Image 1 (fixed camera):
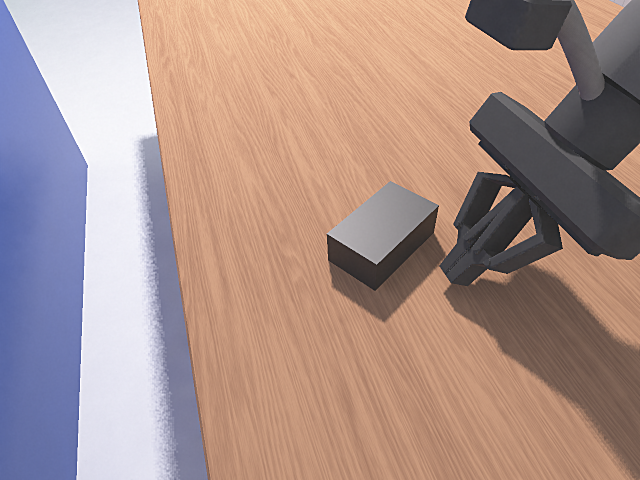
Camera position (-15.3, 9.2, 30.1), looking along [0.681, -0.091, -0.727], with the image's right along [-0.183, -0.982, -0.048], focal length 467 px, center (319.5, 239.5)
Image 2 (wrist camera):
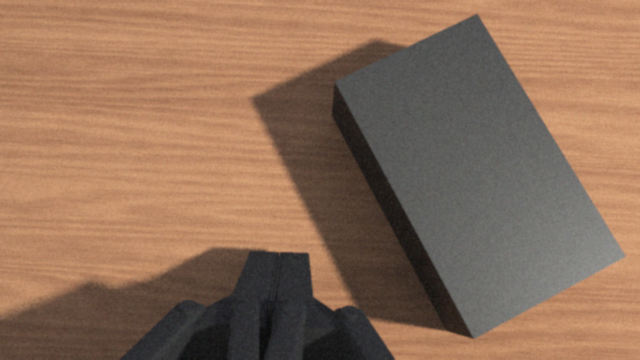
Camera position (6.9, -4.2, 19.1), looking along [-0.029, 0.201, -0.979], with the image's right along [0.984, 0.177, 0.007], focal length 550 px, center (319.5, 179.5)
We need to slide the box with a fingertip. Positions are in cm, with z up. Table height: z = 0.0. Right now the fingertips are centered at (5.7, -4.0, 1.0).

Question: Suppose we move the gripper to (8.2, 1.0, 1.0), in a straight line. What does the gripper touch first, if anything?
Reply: The box

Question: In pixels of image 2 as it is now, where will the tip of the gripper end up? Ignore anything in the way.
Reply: (379, 145)
